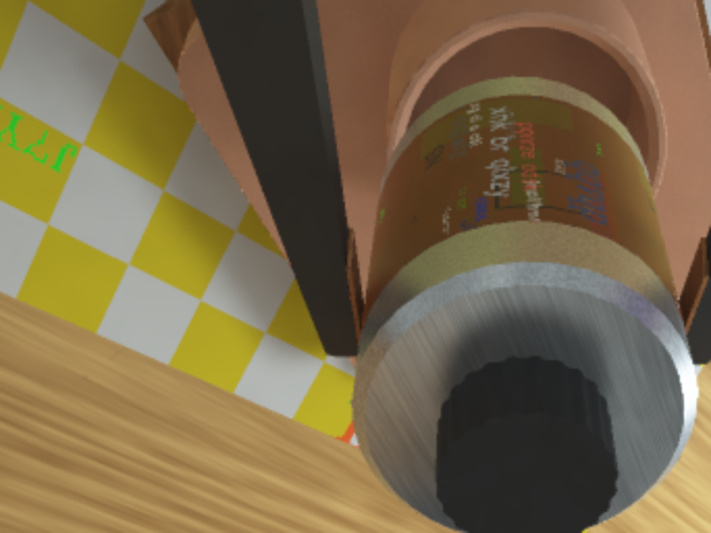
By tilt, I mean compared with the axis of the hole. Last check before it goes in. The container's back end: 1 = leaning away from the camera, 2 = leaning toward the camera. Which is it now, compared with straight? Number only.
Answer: 2
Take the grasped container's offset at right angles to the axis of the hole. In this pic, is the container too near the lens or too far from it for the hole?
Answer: Too near
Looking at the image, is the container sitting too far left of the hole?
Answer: Yes
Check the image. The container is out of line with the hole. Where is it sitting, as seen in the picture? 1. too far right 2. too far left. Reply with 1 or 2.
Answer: 2
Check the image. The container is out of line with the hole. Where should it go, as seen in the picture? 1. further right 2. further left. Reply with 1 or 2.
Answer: 1
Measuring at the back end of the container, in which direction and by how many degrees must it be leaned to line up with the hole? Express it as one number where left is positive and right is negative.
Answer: -1.9°
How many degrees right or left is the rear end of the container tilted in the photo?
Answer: 1.9° left.
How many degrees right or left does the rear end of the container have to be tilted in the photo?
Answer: 1.9° right.
